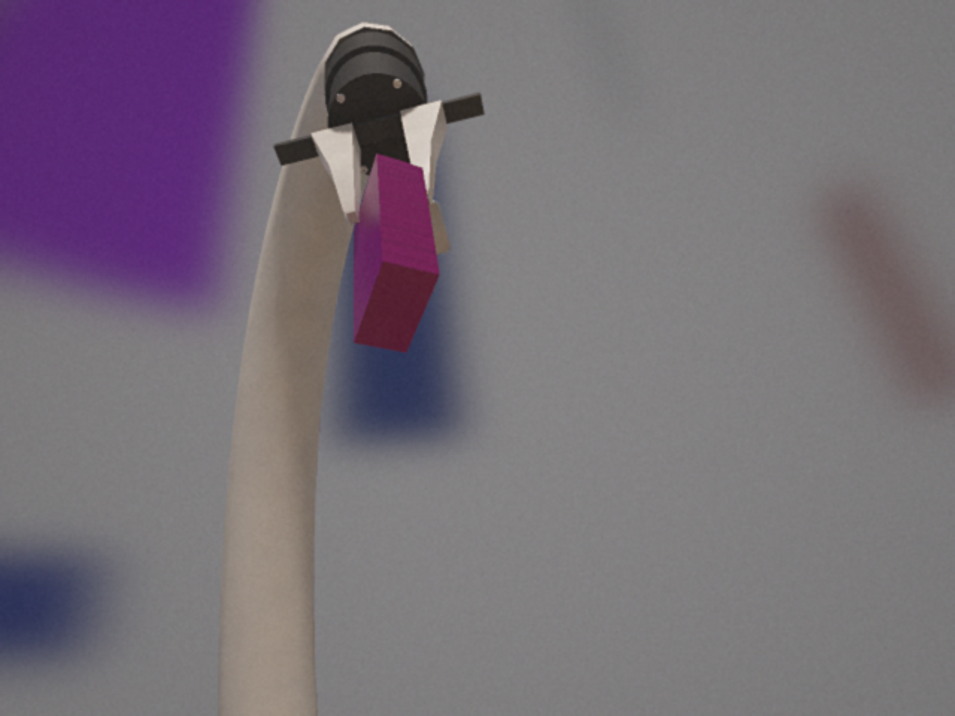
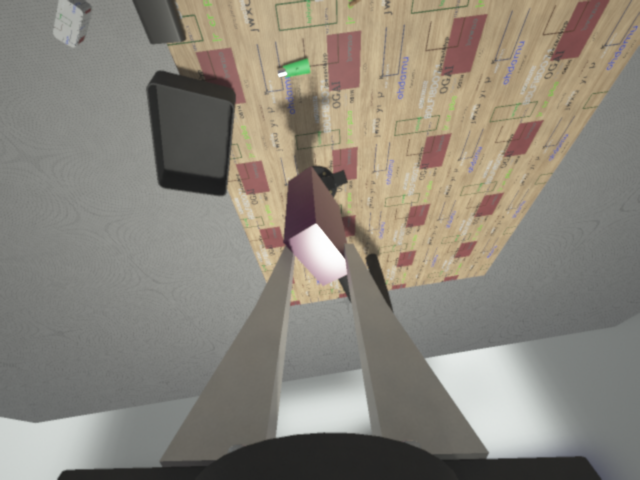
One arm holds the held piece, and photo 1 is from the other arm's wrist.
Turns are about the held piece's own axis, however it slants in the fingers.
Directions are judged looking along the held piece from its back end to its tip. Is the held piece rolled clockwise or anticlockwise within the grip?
Anticlockwise
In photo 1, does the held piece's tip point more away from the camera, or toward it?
Toward
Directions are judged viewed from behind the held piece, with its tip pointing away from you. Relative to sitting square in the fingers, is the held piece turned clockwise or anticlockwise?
Anticlockwise
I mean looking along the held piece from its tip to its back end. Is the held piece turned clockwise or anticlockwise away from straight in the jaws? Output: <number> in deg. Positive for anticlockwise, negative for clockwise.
-32
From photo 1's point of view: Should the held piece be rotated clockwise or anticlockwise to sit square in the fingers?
Anticlockwise
